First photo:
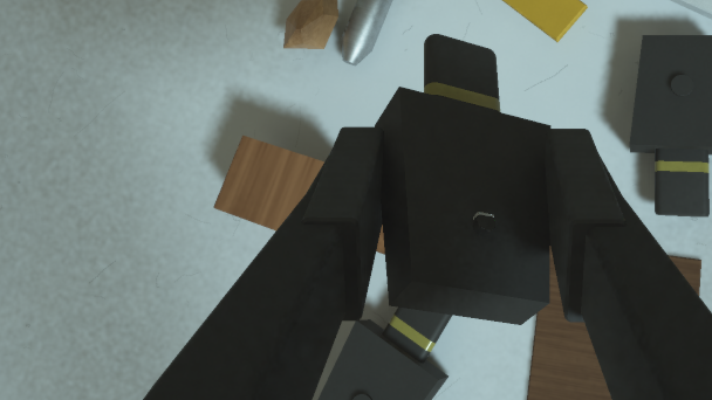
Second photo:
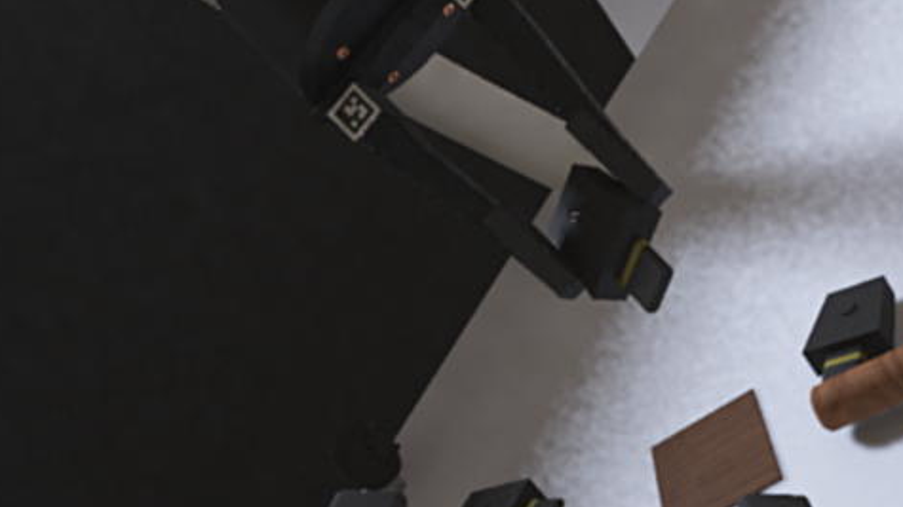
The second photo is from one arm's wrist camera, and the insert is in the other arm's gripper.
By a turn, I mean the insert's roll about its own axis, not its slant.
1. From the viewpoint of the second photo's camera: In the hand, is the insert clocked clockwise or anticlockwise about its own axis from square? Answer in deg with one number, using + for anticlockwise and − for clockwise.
25
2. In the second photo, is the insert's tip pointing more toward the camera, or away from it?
Toward
